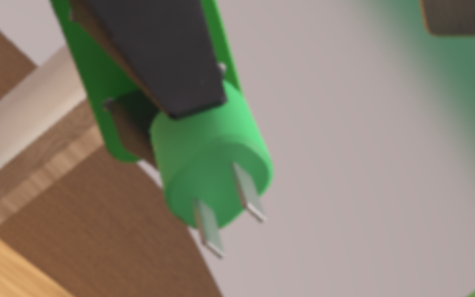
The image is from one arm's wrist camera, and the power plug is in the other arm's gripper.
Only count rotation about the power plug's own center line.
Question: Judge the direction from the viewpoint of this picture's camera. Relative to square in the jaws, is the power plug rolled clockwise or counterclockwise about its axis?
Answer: Counterclockwise
